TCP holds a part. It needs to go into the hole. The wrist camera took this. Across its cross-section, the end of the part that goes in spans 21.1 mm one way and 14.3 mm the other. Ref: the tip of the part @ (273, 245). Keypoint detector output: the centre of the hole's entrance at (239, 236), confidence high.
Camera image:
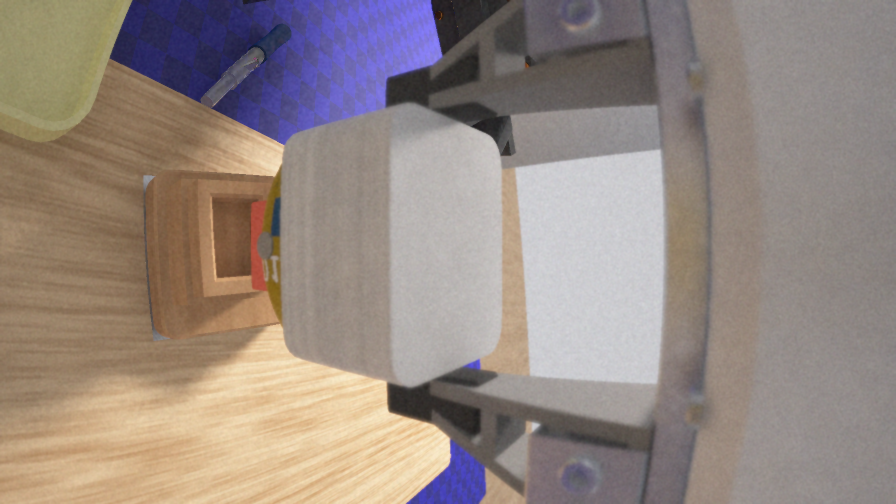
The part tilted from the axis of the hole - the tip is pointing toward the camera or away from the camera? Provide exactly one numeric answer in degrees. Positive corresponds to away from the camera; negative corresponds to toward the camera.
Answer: -3

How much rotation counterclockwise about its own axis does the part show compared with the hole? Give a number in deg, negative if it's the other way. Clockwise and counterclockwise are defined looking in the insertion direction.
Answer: -1

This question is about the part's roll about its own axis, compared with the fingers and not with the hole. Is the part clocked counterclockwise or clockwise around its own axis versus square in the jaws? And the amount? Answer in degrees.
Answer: 0 degrees

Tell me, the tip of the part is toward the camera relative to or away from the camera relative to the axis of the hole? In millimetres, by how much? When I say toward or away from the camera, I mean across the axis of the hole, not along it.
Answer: 3 mm away

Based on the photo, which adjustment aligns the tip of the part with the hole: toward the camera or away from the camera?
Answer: toward

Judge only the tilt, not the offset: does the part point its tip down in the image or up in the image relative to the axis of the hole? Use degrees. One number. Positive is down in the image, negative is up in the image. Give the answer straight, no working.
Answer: -6

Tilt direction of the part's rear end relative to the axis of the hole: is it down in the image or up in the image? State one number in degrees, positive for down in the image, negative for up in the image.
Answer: 6
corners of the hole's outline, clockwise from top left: (213, 196), (260, 198), (265, 274), (217, 278)
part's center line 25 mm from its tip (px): (338, 245)
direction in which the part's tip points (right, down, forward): [-0.84, -0.01, 0.55]
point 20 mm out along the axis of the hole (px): (275, 226)
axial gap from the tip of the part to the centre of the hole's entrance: 13 mm
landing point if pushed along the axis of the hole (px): (250, 250)
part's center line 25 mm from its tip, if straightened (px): (332, 233)
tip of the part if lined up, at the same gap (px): (260, 230)
